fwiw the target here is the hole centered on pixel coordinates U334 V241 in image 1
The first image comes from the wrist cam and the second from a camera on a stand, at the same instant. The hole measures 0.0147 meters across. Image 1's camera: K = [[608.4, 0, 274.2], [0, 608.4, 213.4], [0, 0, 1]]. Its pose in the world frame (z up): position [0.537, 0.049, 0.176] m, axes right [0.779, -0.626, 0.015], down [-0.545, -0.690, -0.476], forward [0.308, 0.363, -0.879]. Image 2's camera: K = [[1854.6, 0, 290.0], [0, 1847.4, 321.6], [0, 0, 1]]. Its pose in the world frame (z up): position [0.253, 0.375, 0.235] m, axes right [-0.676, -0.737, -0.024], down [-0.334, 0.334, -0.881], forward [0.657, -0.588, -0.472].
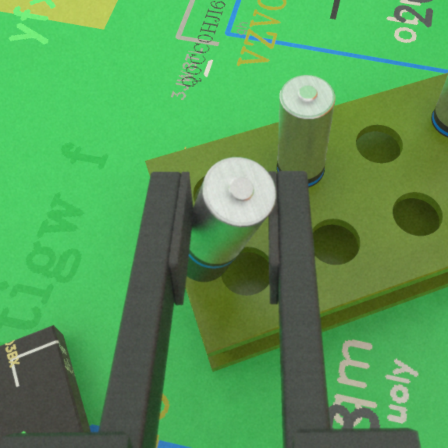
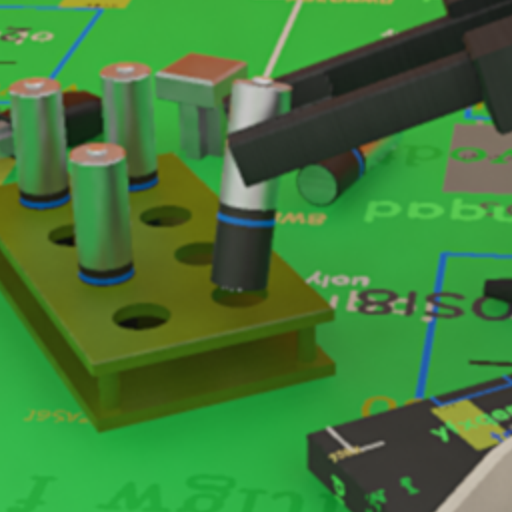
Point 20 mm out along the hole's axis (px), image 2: (197, 184)
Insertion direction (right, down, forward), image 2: [0.02, 0.88, 0.47]
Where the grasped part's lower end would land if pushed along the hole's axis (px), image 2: (239, 315)
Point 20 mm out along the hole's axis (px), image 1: (342, 207)
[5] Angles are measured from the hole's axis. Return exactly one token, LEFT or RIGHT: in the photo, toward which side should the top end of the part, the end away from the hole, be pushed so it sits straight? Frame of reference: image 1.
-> LEFT
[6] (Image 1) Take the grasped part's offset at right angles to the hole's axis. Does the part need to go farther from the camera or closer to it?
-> Farther from the camera, by 9.5 mm.
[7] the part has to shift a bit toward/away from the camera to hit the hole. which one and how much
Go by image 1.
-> away, 9.5 mm
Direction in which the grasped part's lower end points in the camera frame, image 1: [-0.25, 0.31, 0.92]
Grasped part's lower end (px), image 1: (203, 256)
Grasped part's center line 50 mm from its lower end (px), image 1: (240, 190)
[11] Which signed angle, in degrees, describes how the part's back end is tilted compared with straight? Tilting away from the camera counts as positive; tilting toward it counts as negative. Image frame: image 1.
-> -9°
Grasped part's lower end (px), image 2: (238, 284)
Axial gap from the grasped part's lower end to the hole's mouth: 8.7 mm
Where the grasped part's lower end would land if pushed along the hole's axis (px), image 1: (205, 268)
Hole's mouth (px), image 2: (201, 253)
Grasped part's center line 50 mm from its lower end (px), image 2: (262, 83)
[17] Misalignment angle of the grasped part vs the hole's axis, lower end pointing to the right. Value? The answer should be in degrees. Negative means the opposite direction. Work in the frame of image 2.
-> -9
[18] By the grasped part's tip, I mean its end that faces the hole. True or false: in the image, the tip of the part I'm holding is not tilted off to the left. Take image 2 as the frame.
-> False
